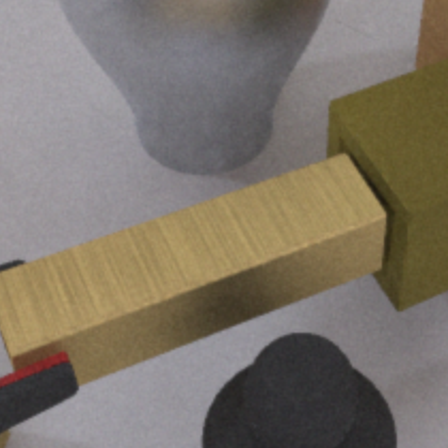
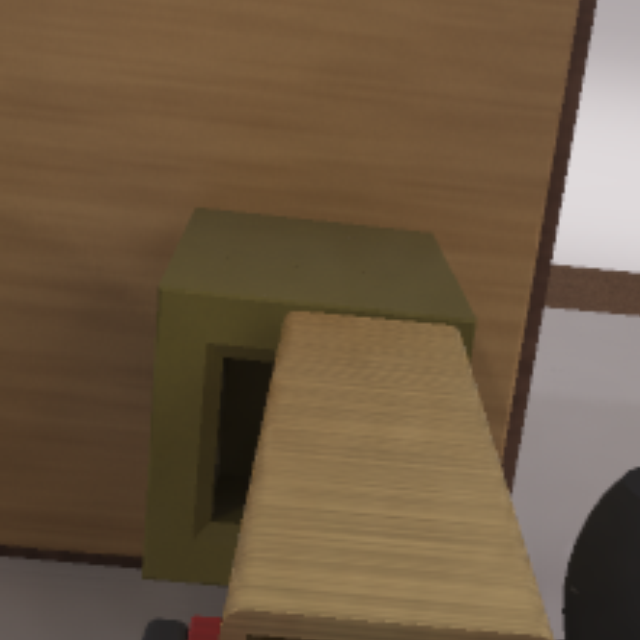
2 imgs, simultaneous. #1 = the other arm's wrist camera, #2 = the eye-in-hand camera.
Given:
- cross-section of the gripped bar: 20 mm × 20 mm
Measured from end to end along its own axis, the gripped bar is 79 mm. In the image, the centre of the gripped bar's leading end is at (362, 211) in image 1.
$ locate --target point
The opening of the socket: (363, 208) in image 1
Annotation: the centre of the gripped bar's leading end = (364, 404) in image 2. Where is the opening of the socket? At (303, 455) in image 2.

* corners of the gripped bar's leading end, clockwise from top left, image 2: (283, 309), (462, 326), (440, 494), (270, 478)
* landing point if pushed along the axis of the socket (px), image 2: (362, 394)
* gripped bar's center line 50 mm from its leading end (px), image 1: (145, 290)
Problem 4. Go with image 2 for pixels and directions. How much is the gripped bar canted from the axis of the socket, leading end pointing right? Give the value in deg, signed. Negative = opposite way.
2
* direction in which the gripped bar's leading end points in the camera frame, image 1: [0.89, -0.30, 0.33]
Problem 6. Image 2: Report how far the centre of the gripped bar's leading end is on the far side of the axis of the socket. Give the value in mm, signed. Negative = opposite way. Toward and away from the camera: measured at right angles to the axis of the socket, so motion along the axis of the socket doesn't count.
-7.0
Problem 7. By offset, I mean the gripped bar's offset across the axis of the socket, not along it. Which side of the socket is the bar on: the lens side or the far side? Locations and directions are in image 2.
the lens side
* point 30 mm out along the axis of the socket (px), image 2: (303, 551)
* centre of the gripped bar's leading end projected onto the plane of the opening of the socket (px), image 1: (379, 204)
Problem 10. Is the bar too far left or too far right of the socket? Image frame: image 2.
right
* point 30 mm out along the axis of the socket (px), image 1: (244, 256)
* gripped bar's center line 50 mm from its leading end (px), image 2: (369, 578)
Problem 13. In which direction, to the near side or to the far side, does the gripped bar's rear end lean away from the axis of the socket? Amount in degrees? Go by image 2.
0 degrees
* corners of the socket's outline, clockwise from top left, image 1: (343, 147), (389, 211), (382, 268), (339, 205)
